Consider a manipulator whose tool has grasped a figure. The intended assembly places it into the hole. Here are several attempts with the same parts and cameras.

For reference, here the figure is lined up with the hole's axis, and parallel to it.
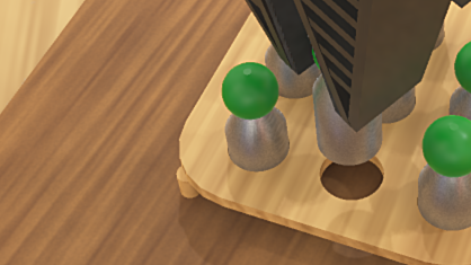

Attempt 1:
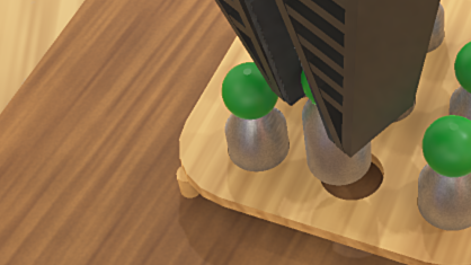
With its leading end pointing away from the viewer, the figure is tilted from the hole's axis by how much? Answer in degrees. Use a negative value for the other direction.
4

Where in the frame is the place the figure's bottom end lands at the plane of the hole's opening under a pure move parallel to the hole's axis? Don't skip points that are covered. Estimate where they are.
[340, 179]

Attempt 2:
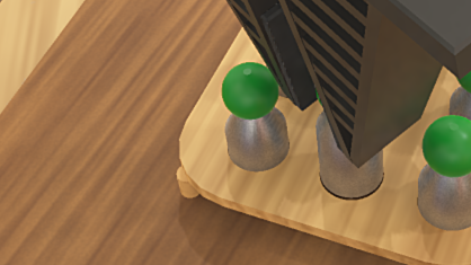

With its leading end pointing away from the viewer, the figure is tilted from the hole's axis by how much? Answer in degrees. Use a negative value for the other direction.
0

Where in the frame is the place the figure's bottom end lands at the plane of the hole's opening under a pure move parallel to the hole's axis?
[351, 173]

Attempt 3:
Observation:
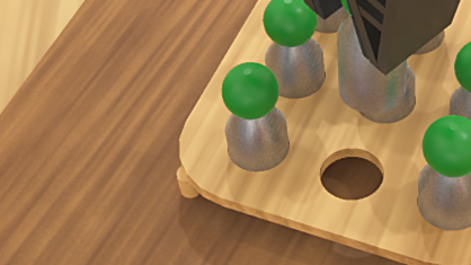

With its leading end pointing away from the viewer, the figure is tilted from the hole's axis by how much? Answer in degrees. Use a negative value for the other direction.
0

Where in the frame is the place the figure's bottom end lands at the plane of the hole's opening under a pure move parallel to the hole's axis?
[374, 158]

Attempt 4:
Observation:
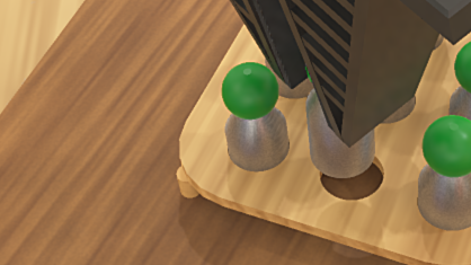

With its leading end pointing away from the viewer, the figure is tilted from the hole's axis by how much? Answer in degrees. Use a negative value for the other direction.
1

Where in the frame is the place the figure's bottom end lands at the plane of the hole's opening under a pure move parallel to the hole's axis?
[344, 178]
